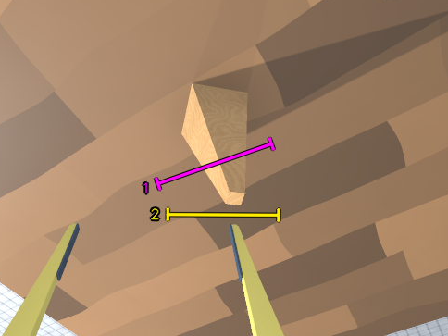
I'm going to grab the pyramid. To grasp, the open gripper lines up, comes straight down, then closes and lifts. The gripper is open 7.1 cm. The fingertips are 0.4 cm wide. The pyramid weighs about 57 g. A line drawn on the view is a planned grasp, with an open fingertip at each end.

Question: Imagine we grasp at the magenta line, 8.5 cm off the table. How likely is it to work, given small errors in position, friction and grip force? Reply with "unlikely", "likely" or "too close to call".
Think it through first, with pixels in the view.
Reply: Open fingertips: [157, 183] and [271, 143]
Way in: clear.
The fingers overlap it by 2.2 cm from their tips.
They meet a corner or a slope.
That's too steep for friction to hold.
Answer: unlikely
